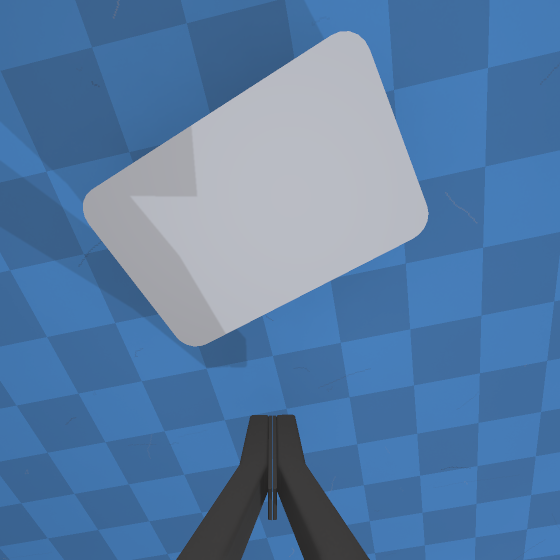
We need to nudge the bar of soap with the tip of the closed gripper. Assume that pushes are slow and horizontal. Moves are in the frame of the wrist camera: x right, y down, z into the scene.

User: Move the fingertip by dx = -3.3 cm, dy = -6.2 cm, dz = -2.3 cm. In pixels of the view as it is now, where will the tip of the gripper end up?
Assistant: (160, 263)

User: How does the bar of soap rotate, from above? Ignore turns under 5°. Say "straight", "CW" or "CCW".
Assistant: CW
